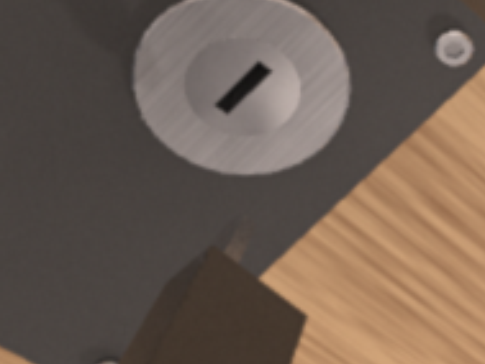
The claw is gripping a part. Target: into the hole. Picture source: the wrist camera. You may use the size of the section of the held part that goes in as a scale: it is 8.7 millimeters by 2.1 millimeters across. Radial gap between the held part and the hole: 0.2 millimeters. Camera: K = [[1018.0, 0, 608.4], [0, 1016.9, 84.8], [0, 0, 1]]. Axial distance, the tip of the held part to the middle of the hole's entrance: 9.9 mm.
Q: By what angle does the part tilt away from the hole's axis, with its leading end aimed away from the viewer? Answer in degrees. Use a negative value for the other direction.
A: -5

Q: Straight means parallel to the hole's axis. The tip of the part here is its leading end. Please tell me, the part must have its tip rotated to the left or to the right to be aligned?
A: To the left.

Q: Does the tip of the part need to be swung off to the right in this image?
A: No.

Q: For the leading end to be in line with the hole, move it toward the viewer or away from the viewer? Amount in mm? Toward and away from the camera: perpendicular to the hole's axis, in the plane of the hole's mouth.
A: toward, 14.9 mm

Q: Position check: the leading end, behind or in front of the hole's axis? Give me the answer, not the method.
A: behind
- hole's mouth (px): [243, 87]
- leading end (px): [237, 224]
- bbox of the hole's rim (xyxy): [213, 59, 273, 115]
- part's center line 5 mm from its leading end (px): [224, 248]
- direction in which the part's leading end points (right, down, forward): [0.00, -0.47, 0.88]
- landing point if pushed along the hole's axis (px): [245, 185]
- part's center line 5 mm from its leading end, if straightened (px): [232, 246]
